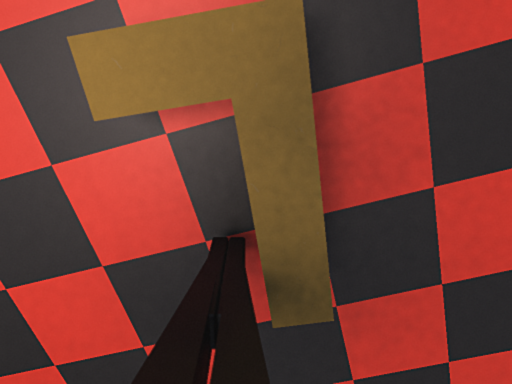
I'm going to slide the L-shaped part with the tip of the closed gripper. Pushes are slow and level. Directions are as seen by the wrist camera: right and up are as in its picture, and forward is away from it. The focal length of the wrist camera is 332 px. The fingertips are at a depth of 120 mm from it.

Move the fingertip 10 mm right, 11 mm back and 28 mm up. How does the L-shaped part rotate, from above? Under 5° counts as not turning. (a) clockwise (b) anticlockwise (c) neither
b

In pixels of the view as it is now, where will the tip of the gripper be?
(257, 169)

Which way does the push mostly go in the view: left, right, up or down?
up

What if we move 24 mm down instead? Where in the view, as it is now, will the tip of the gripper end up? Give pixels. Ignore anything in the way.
(229, 316)

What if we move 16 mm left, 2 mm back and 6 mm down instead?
(184, 269)
